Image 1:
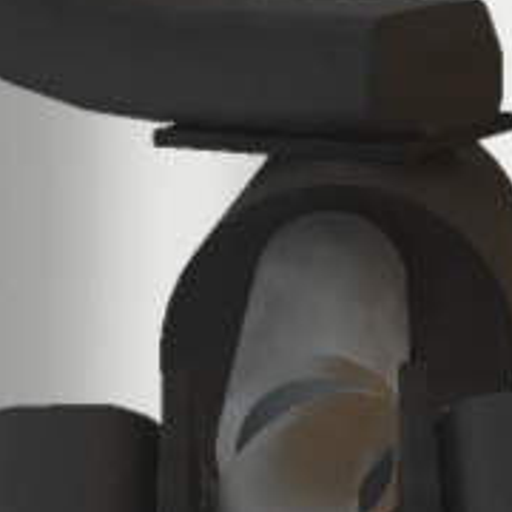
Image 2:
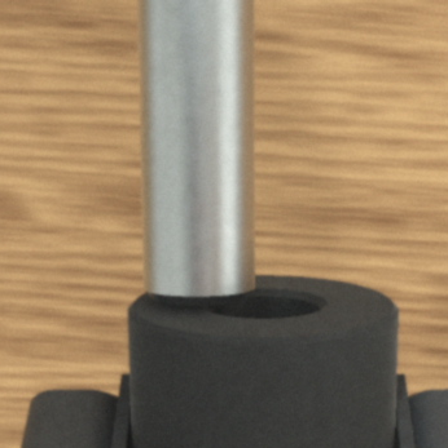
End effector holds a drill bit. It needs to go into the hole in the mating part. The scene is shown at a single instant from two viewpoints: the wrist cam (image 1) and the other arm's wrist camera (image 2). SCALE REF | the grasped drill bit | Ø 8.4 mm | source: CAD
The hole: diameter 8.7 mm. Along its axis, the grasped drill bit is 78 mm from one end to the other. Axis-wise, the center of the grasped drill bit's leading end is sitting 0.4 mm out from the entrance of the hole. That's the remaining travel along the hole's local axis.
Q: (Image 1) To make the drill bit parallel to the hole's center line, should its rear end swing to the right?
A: No

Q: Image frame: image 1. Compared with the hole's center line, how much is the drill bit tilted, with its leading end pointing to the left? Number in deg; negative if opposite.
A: +5

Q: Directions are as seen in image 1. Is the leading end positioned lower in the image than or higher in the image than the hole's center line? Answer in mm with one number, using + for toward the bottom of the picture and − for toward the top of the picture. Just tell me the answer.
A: -4.8

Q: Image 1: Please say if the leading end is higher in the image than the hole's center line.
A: Yes

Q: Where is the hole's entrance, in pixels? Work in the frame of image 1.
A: (337, 364)

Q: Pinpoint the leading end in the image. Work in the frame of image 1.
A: (330, 282)

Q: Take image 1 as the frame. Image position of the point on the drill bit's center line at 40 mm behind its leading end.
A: (311, 488)

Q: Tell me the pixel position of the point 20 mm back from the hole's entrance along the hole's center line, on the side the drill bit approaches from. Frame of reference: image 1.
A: (298, 463)

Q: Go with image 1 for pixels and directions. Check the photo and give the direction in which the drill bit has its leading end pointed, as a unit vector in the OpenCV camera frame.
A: [0.03, -0.23, 0.97]

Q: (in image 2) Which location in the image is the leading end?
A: (199, 298)

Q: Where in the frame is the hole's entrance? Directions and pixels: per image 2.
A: (263, 302)

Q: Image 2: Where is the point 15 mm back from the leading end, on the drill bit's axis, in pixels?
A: (196, 97)

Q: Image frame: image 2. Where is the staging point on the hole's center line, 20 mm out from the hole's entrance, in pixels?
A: (262, 30)

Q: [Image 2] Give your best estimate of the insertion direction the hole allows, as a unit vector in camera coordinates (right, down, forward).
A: [0.00, 0.96, 0.28]

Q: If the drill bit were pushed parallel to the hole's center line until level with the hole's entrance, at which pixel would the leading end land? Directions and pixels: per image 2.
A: (199, 303)

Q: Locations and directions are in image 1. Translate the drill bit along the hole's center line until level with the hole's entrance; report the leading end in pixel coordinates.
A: (331, 281)
